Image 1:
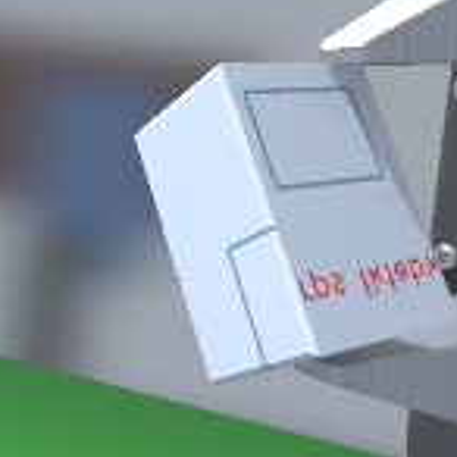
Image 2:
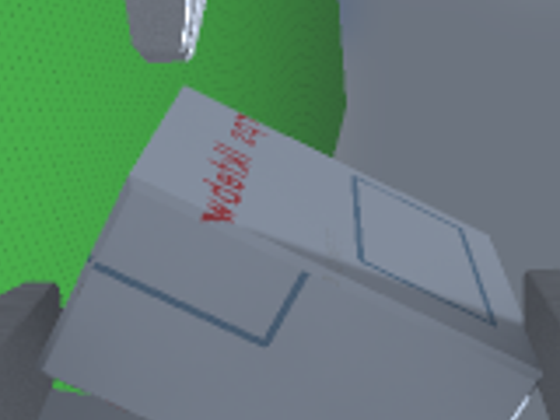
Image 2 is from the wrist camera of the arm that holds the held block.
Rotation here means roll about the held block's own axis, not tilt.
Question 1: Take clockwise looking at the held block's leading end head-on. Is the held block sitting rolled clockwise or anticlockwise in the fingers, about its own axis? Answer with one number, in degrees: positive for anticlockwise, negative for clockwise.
29
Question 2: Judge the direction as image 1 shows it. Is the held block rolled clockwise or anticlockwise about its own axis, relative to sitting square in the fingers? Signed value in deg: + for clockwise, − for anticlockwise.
-29
